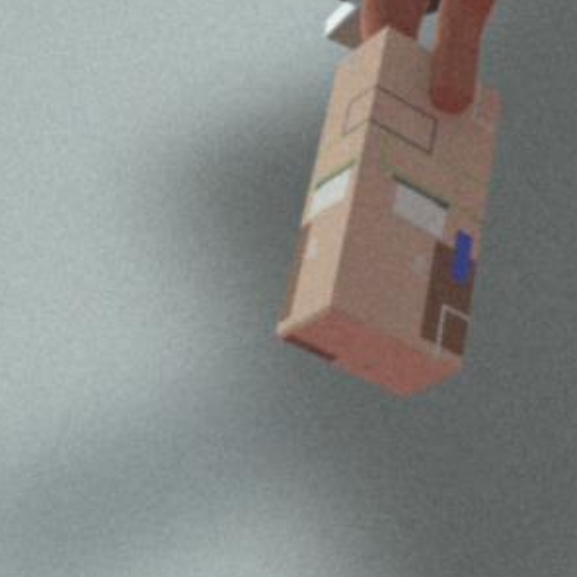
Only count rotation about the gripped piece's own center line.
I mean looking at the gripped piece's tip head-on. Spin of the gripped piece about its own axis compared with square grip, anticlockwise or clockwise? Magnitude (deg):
6° clockwise
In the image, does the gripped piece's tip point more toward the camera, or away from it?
Toward
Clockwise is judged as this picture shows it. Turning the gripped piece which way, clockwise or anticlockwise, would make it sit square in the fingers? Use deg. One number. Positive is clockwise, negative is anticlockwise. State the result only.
-6
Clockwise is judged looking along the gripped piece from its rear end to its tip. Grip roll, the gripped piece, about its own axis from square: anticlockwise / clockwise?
Anticlockwise
